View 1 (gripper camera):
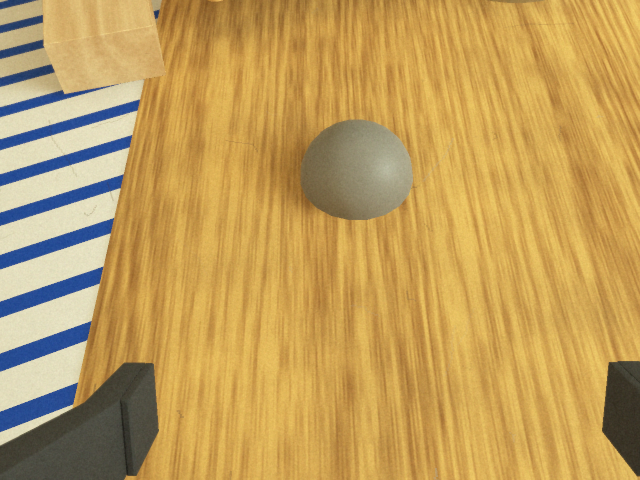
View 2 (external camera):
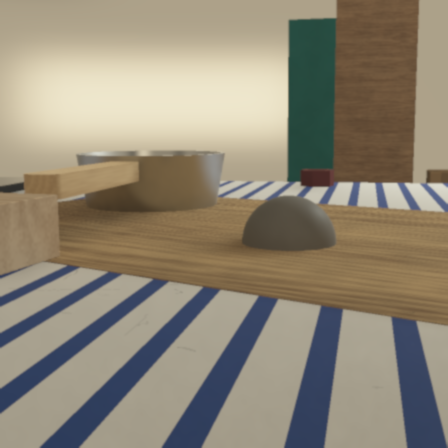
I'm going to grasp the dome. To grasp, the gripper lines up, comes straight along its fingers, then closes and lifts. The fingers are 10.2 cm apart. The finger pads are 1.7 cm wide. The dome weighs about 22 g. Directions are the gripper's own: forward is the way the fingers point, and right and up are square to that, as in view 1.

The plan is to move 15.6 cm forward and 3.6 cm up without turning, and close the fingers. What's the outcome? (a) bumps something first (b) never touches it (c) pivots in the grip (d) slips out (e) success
e

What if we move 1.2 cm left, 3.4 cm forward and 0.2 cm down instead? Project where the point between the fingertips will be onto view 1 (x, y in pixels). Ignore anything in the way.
(326, 346)
